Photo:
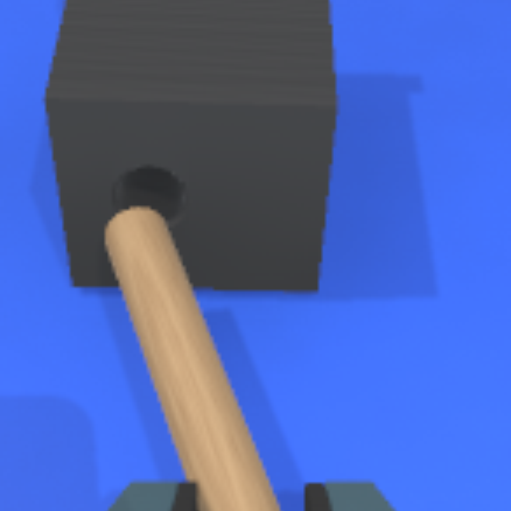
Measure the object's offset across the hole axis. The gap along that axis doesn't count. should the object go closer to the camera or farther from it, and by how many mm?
closer to the camera, 3 mm
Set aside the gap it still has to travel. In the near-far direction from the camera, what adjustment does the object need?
Move it nearer the camera.
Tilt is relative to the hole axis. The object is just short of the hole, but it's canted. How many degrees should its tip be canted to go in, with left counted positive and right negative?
-18°
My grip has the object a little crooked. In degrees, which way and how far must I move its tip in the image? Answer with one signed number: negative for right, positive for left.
-18°
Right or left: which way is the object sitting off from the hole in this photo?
left
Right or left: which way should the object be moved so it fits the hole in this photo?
right
